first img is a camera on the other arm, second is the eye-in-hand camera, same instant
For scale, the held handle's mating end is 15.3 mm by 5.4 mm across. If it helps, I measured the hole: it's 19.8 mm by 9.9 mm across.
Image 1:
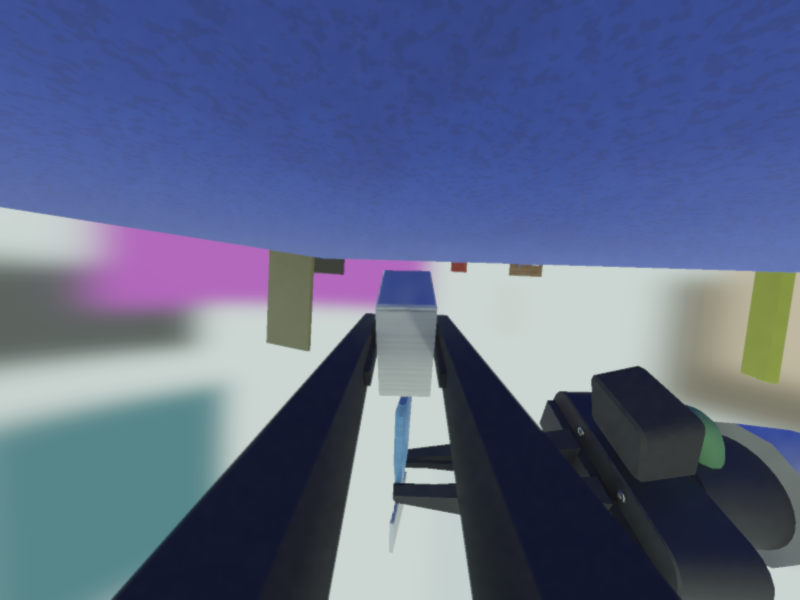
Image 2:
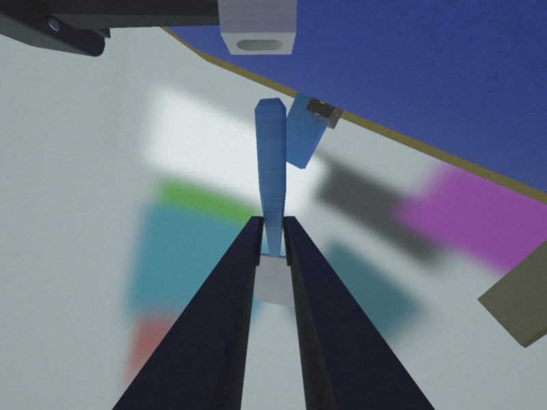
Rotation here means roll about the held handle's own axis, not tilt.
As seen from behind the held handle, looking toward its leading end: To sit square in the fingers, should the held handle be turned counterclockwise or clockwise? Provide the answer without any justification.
Clockwise
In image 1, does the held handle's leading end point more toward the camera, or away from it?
Toward
